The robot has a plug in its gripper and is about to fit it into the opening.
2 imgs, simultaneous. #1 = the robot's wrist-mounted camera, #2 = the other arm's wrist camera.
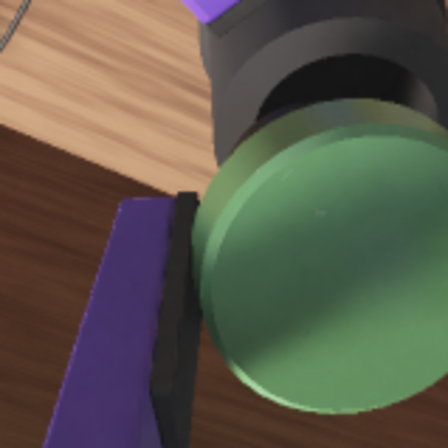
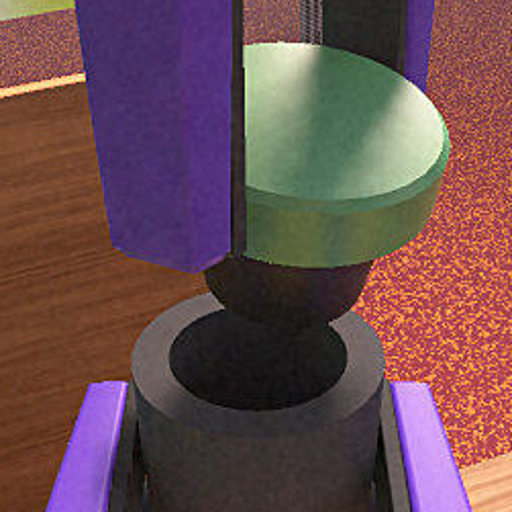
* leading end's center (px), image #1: [307, 186]
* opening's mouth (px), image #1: [347, 135]
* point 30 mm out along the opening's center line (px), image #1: [379, 286]
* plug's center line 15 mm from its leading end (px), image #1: [338, 237]
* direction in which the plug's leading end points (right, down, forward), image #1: [-0.27, -0.39, 0.88]
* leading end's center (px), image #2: [283, 268]
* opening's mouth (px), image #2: [258, 353]
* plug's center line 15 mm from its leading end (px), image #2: [296, 181]
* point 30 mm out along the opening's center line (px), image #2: [255, 148]
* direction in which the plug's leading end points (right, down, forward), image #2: [-0.08, 0.60, 0.80]
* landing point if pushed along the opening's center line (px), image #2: [283, 332]
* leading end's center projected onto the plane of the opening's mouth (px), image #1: [300, 139]
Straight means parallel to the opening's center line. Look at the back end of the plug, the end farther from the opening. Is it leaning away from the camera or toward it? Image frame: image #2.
Toward it
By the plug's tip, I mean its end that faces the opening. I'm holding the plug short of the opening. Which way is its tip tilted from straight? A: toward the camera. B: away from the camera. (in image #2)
B
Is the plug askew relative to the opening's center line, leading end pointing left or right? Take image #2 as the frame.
left
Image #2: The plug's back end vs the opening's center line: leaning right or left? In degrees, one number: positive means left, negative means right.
-5.3
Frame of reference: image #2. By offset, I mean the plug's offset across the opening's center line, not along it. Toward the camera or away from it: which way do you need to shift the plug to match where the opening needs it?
Toward
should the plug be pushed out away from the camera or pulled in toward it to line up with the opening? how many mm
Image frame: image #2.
pulled in toward the camera, 5 mm
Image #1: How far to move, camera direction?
1 mm away from the camera.
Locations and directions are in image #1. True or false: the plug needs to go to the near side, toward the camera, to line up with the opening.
False
